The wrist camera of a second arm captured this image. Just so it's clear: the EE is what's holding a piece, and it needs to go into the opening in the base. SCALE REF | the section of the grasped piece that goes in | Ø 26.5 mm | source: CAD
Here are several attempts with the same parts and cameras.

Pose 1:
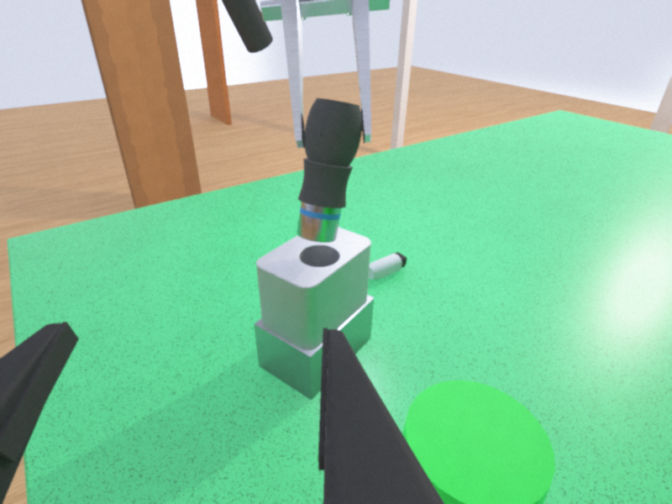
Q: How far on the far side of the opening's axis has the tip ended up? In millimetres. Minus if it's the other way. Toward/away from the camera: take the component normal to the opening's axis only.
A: 0

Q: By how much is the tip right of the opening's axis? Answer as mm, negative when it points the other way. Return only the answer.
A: -2

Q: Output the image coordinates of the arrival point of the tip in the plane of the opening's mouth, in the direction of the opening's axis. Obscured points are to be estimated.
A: [316, 255]

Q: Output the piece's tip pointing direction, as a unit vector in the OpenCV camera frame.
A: [-0.16, 0.95, 0.28]

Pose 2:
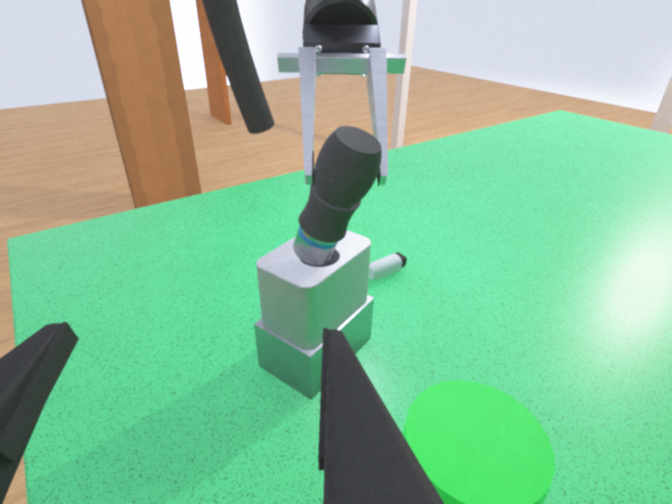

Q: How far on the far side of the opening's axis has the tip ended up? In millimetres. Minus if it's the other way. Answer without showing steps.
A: -4

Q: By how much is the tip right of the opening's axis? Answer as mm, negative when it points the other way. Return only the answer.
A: -5

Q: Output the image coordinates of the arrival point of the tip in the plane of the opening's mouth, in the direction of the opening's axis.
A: [311, 259]

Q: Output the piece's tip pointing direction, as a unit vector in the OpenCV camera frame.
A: [-0.32, 0.70, 0.64]

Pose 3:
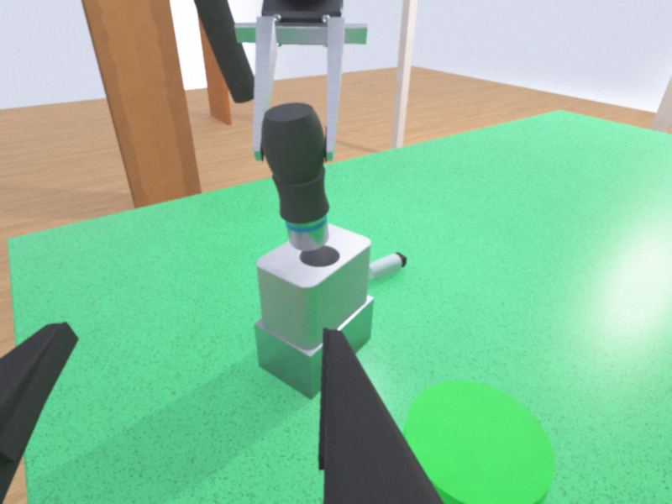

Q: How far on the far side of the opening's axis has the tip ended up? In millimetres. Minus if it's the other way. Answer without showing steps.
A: -2

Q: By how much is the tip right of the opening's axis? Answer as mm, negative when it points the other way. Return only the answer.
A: -7

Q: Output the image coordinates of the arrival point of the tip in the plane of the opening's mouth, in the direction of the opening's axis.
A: [309, 256]

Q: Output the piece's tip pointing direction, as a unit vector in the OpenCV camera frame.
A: [0.10, 0.78, 0.62]

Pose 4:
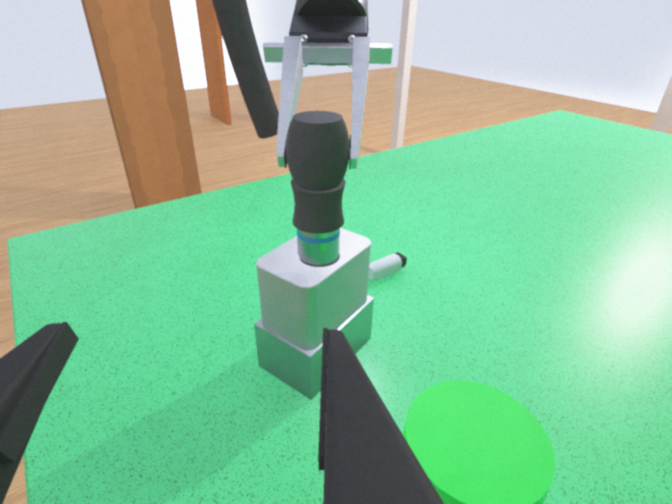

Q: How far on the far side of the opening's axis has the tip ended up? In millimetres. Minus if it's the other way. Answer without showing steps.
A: -15

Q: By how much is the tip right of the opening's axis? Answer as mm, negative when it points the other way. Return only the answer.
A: -1

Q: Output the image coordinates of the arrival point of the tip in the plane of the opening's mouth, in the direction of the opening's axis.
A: [318, 268]

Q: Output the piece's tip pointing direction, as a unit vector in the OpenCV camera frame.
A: [-0.01, 0.85, 0.52]
